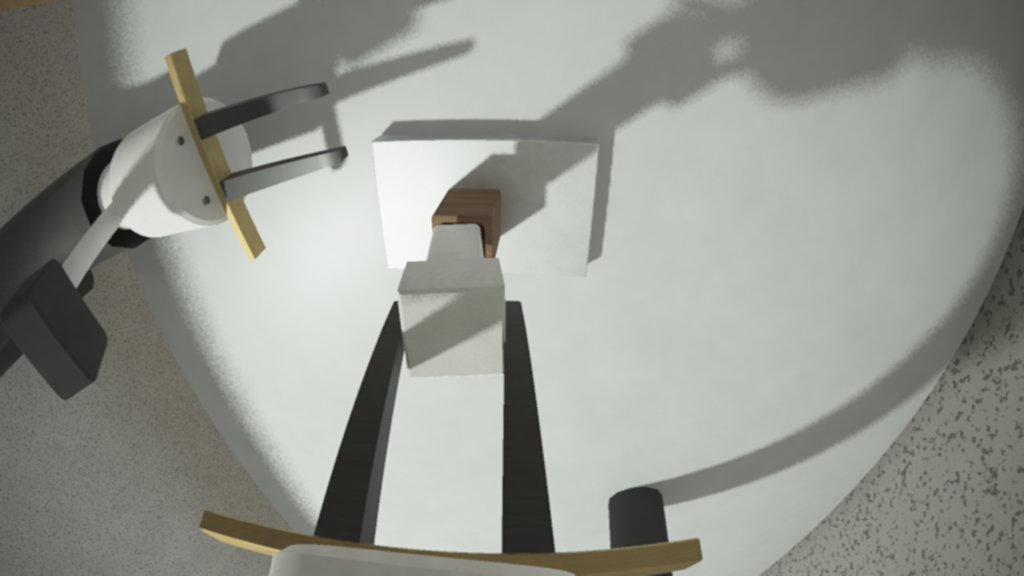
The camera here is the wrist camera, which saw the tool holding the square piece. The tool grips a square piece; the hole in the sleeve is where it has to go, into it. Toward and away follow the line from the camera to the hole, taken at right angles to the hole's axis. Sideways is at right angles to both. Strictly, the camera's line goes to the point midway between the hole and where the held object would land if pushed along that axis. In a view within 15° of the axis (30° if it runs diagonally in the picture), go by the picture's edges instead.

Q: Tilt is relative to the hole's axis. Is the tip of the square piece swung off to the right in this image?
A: No.
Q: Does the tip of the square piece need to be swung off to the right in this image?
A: Yes.
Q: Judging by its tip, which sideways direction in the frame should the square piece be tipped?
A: Right
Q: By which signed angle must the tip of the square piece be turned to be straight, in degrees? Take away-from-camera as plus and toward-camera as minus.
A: -12°
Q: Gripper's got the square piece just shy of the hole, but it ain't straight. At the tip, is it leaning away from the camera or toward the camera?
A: Away
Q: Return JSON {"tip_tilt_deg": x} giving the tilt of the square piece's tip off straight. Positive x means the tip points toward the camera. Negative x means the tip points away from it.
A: {"tip_tilt_deg": -12}
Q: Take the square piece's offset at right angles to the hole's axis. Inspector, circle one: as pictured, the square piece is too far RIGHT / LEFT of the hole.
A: Left
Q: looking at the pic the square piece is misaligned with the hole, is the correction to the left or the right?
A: to the right
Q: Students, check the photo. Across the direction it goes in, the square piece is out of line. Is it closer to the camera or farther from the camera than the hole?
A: Closer
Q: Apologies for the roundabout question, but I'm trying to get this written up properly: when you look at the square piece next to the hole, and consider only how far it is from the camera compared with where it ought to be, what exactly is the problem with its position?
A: It's too close to the camera
